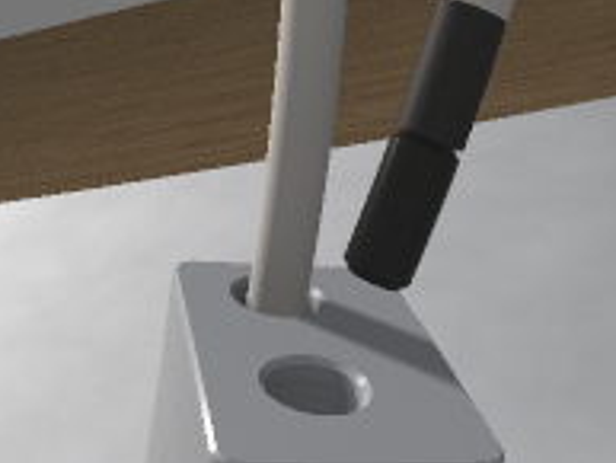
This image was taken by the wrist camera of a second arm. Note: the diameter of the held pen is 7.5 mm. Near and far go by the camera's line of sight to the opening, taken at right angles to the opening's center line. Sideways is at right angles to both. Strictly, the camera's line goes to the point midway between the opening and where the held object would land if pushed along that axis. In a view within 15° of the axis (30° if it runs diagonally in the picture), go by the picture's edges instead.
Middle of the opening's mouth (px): (315, 383)
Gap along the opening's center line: 11.9 mm

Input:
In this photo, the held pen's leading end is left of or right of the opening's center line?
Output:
Right

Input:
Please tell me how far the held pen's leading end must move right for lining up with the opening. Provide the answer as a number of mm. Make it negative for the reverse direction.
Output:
-3.6
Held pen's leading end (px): (372, 280)
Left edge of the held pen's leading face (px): (348, 269)
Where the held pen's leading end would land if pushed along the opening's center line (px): (349, 384)

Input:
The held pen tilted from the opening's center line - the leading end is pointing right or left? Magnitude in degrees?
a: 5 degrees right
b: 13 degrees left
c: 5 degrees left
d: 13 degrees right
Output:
b

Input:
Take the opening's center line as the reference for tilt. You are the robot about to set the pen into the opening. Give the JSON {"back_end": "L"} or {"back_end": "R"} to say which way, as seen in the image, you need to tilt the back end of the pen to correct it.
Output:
{"back_end": "L"}
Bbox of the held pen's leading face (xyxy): [348, 268, 397, 291]

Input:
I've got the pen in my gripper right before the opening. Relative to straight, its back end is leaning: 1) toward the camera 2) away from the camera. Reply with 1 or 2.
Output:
2

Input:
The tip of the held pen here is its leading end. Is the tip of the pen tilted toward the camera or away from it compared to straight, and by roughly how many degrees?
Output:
Toward the camera, 14°
